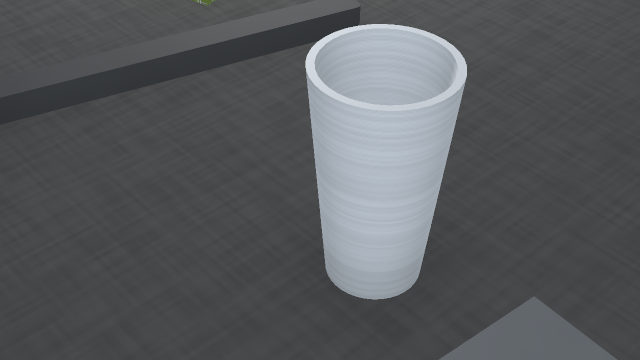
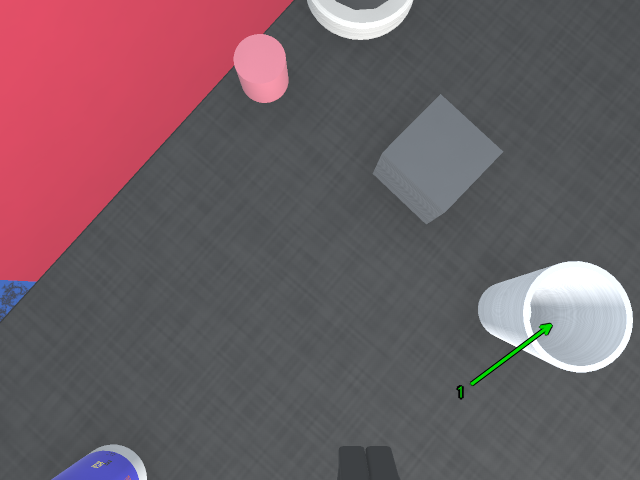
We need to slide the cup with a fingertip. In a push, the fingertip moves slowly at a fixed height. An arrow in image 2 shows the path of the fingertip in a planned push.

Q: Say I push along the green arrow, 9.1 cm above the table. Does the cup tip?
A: Yes
